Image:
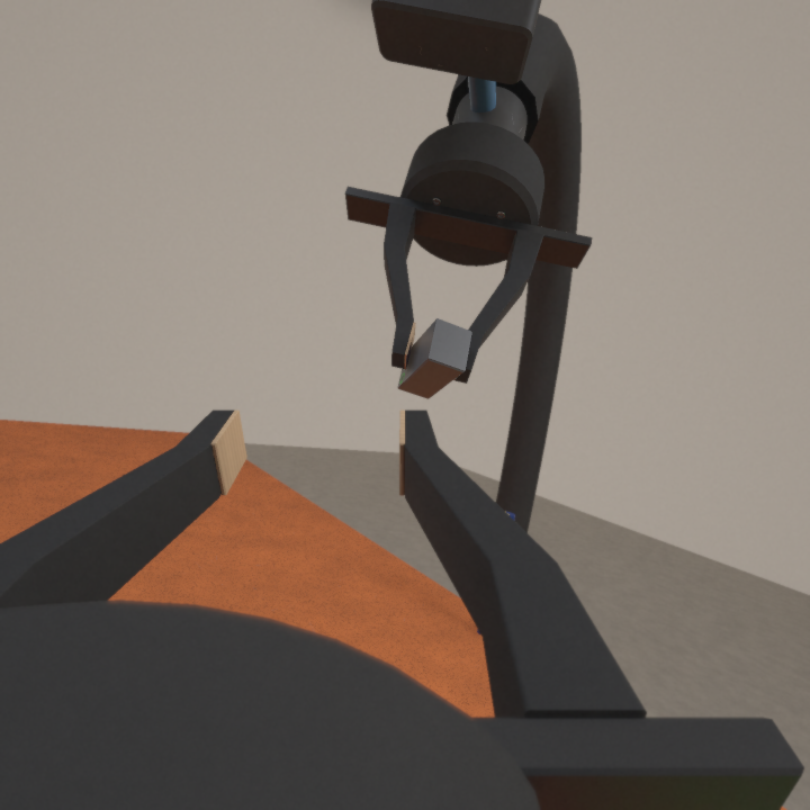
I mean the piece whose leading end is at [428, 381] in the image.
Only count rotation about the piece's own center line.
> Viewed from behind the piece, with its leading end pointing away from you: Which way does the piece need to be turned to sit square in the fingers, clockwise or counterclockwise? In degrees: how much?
18 degrees clockwise
